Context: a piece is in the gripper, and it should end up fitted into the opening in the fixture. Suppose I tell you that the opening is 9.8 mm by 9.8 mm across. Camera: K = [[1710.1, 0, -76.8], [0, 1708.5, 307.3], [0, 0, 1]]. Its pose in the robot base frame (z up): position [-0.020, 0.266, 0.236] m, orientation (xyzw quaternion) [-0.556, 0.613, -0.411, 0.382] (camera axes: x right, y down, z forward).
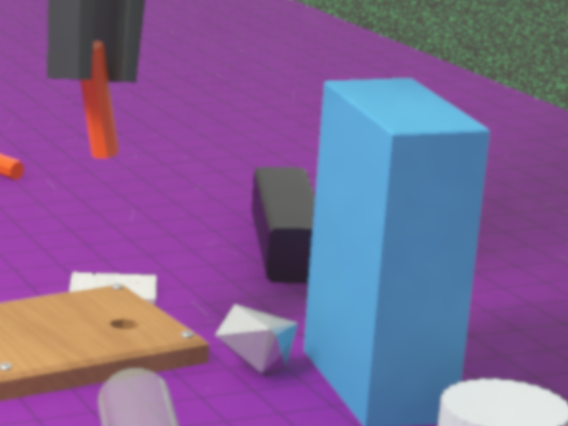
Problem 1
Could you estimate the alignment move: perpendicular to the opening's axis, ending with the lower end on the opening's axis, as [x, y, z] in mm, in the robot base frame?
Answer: [2.6, -9.0, 0.0]
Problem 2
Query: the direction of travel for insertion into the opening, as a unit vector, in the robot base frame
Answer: [0.00, 0.00, -1.00]
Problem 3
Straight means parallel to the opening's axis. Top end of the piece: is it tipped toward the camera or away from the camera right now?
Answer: toward
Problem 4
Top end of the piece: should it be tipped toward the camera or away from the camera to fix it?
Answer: away
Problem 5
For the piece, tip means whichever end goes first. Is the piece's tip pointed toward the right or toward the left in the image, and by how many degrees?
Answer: Toward the right, 10°
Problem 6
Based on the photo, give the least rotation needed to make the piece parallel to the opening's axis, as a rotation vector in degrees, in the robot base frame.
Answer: [11, 4, 0]
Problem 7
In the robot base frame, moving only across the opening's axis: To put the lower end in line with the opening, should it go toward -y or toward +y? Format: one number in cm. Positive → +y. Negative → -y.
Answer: -0.9
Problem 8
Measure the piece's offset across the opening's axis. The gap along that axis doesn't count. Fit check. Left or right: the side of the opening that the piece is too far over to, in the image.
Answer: Left
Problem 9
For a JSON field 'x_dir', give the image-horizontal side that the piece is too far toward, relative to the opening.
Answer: left
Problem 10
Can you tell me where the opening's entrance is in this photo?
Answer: (124,323)
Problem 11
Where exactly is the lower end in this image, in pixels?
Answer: (105,153)
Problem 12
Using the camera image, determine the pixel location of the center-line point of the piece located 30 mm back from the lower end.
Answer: (92,69)
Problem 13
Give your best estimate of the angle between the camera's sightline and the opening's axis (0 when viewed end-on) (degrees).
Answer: 68°
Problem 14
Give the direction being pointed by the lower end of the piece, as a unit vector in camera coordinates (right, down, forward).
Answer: [0.19, 0.88, 0.44]
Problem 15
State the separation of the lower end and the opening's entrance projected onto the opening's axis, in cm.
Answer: 6.3 cm
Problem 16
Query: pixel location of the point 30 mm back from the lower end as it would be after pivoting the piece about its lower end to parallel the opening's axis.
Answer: (108,65)
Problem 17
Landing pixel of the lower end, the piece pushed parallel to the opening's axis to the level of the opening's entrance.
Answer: (100,327)
